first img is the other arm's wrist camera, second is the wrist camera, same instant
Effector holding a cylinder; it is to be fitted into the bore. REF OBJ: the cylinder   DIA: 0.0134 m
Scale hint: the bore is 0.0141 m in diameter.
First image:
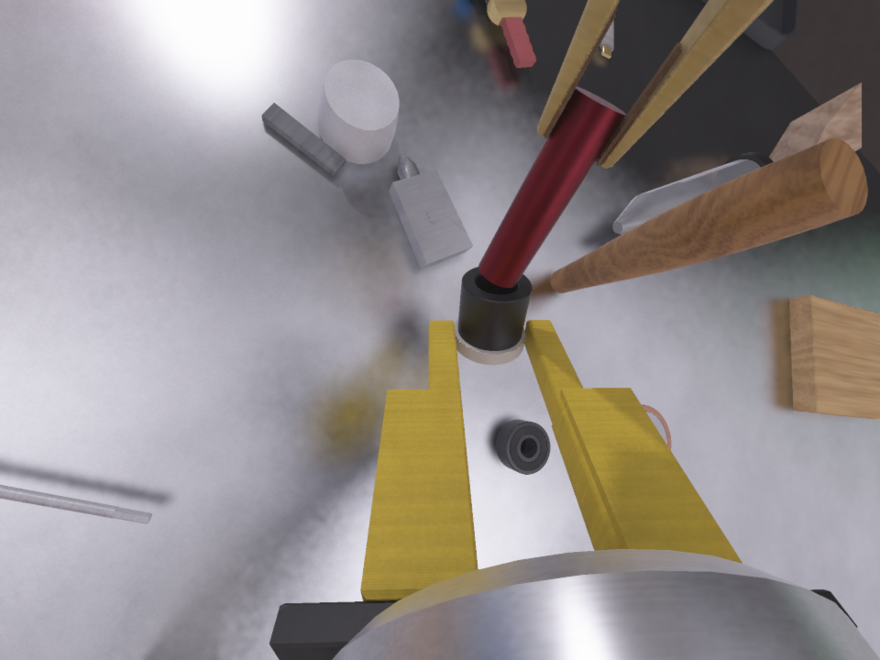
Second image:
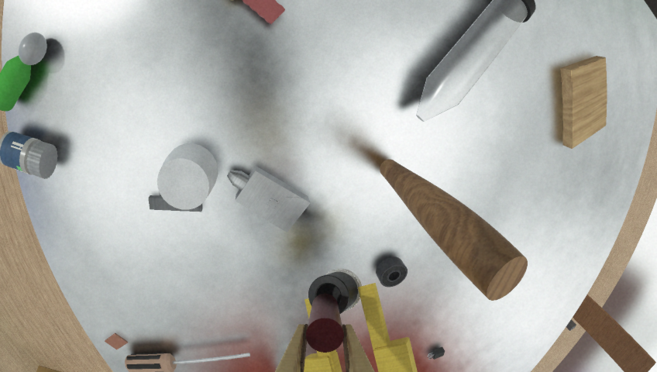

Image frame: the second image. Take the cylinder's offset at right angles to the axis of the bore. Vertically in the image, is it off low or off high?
Low
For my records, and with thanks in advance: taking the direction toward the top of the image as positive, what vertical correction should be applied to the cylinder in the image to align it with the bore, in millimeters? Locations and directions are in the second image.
+4.1 mm
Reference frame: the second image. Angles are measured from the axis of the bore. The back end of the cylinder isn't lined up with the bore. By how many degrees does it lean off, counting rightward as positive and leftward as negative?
+19°
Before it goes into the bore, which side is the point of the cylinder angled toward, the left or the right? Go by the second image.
It's angled toward the left.
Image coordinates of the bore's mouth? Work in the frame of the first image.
[496, 282]
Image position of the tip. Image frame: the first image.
[497, 273]
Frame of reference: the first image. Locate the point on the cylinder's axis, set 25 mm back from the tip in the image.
[539, 203]
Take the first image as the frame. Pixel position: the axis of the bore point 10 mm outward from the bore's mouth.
[501, 254]
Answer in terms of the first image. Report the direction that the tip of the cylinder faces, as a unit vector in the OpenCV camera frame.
[-0.36, 0.67, 0.65]
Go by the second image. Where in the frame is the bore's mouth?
[328, 296]
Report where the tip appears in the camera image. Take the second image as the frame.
[324, 305]
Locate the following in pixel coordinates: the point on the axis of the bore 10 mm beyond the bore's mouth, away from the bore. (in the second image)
[321, 299]
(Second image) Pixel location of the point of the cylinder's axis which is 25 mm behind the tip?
[324, 317]
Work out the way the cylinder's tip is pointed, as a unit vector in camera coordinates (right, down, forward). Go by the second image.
[-0.01, 0.19, 0.98]
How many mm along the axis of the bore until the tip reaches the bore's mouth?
5.5 mm
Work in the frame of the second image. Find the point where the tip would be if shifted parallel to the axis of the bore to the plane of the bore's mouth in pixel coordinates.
[328, 303]
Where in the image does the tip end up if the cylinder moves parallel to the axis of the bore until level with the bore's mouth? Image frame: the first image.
[495, 288]
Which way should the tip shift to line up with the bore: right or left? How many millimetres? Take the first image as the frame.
0.1 mm right
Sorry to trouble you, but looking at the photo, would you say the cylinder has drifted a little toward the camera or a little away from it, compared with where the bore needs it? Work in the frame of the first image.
toward
